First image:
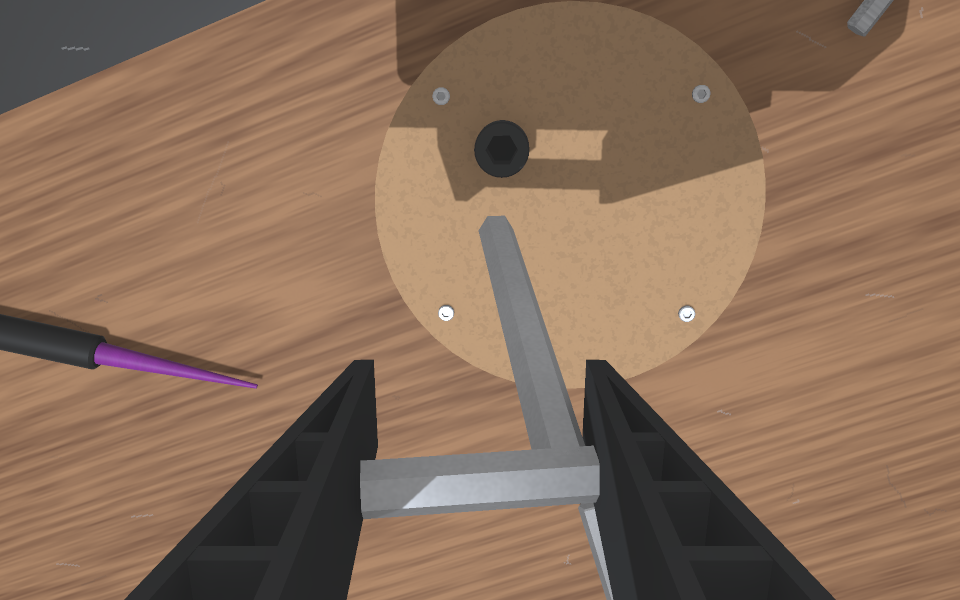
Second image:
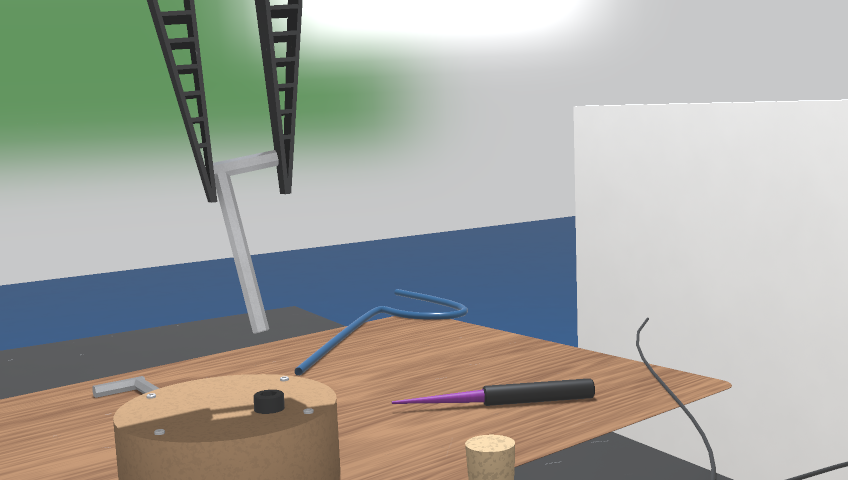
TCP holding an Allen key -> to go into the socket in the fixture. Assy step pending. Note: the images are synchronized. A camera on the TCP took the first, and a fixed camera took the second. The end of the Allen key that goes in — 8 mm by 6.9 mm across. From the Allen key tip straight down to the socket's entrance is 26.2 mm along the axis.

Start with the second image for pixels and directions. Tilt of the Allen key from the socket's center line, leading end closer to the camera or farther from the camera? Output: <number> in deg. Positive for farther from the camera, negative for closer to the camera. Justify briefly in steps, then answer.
If it were straight, the Allen key would be seen about 77° from end-on
It's seen about 90° from end-on
Its tail end leans 90 - 77 = 13° farther from the camera, so its leading end points closer to the camera
=> -13

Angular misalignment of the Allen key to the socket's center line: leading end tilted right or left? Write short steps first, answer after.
Leading end at [261, 331]
50 mm back along its center line: [235, 231]
If it were straight, that would be at [254, 228]
The difference has a component of 19.5 px left
At about 2.13 px/mm, that's 19.5 / 2.13 = 9.2 mm
Its tail end leans asin(9.2 / 50) = 11° that way, so its leading end points right
=> Right

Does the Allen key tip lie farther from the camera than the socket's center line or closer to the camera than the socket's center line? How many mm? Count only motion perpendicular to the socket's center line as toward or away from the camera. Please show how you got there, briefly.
Leading end at [261, 331], socket at [268, 393]
Gap along the axis ≈ 26.2 mm
Pushed straight in, it lands at [264, 384]
Its miss has a component of 9.1 px farther from the camera
Scale that way ≈ 0.59 px/mm
Offset = 9.1 / 0.59 = 15.4 mm
=> 15.4 mm farther
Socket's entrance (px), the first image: [501, 150]
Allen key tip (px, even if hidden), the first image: [495, 228]
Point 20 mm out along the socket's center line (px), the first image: [500, 157]
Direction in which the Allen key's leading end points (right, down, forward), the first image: [-0.11, -0.50, 0.86]
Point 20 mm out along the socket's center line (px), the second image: [265, 352]
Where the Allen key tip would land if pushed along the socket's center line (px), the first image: [498, 210]
